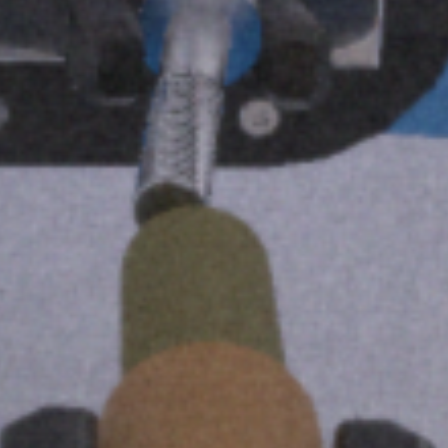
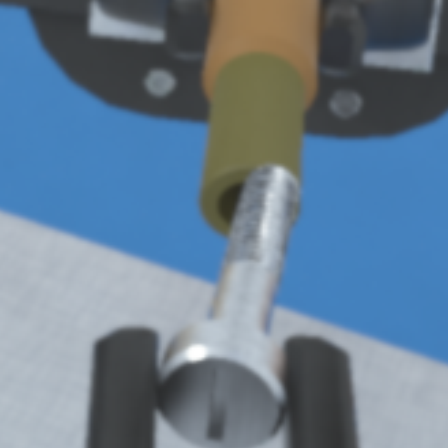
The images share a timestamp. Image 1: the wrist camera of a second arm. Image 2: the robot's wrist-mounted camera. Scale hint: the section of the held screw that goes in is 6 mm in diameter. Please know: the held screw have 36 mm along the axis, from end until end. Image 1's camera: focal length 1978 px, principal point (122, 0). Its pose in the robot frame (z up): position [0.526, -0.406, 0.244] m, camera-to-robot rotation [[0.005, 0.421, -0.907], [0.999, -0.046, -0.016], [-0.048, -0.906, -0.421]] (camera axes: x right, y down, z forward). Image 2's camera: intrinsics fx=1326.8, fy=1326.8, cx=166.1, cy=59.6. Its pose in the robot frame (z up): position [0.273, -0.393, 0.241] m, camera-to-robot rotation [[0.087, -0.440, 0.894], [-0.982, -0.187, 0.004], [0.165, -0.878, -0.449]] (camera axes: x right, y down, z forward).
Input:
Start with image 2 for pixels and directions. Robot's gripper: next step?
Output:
Tilt the held screw's rear end 5° right and 7° away from the camera, pivoting on its tip. Shift the held screw 2.4 mm left and 4.1 mm away from the camera. Then guide it straight in.
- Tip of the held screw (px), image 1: (169, 212)
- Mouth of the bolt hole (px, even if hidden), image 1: (195, 272)
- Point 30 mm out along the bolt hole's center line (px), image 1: (184, 127)
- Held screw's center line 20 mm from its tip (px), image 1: (188, 92)
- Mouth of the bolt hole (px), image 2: (249, 207)
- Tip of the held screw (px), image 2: (272, 187)
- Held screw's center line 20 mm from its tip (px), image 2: (245, 294)
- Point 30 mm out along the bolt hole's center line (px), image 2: (231, 413)
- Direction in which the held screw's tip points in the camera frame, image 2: [0.20, -0.43, 0.88]
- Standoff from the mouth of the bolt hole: 1.4 mm
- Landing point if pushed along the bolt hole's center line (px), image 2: (272, 179)
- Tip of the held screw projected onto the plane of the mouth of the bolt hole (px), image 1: (169, 220)

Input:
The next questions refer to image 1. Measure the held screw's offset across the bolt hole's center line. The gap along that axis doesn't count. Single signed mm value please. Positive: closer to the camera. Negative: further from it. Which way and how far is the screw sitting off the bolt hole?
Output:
4.4

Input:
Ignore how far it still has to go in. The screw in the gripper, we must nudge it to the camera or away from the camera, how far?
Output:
Away from the camera, 4.4 mm.
